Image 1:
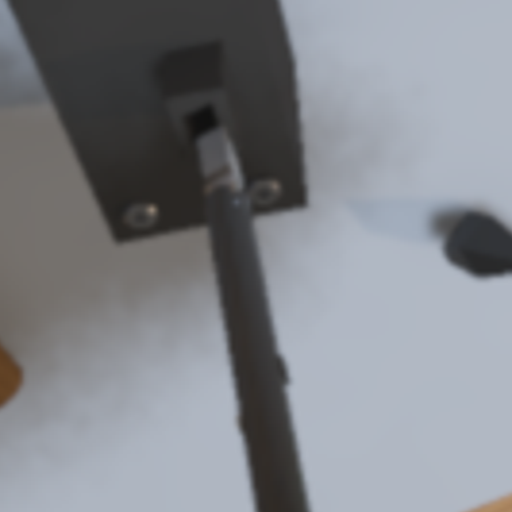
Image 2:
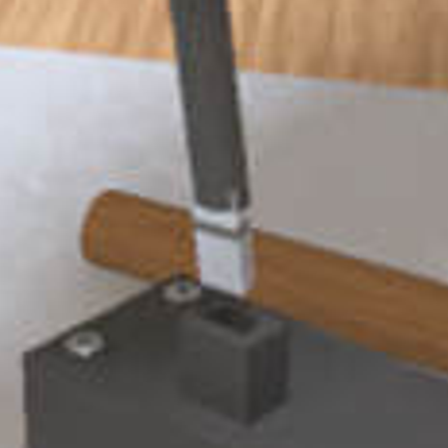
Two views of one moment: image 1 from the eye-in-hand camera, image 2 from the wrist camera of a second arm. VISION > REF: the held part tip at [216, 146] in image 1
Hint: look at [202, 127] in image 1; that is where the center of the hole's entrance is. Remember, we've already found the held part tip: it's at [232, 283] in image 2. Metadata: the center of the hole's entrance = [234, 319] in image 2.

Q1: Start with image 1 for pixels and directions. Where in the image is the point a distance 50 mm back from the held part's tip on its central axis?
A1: [281, 502]

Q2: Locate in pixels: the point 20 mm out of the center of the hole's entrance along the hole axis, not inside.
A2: [203, 238]

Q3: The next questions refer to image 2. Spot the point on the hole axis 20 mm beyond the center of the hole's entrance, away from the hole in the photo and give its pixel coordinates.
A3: [235, 161]

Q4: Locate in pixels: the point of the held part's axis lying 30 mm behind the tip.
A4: [203, 40]

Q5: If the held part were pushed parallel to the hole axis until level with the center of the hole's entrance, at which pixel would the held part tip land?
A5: [231, 329]

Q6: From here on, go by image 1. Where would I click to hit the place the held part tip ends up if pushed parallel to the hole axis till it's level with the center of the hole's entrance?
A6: [215, 116]

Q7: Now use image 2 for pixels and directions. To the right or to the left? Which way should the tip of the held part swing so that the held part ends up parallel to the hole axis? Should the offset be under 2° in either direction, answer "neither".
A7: Left

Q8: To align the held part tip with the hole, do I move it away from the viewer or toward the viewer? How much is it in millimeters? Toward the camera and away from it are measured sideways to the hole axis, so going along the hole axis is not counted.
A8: Away, 2 mm

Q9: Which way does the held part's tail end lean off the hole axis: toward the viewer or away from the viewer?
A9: Toward

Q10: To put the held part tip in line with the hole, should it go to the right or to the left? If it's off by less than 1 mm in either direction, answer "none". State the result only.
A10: none

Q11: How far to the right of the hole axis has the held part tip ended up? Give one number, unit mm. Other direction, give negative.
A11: 0

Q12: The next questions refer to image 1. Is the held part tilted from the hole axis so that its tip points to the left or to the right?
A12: Left

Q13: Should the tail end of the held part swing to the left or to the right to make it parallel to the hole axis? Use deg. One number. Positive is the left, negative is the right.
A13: 6
